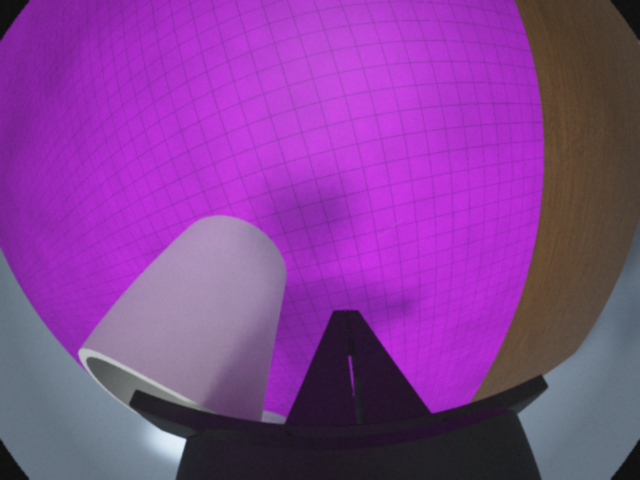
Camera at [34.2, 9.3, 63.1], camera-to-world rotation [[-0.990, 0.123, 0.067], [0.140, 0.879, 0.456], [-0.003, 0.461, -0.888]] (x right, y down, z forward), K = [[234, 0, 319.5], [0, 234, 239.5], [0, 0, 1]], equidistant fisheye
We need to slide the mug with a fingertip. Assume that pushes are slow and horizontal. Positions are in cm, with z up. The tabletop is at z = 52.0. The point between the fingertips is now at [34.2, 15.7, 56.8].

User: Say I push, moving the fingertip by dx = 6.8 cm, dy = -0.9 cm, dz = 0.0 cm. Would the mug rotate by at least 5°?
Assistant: Yes

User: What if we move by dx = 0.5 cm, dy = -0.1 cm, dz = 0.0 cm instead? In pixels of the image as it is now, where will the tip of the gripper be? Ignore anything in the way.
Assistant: [332, 313]

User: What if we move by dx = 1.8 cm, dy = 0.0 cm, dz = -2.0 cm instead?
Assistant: [302, 285]

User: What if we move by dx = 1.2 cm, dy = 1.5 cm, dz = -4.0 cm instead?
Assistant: [318, 283]

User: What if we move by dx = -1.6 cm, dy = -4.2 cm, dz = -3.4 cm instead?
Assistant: [366, 176]

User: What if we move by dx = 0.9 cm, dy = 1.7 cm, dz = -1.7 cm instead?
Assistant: [325, 315]

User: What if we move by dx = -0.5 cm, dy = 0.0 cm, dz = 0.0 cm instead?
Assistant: [359, 312]

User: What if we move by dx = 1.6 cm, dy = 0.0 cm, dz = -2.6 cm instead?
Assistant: [307, 278]

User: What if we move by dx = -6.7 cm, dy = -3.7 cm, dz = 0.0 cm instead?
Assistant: [514, 204]
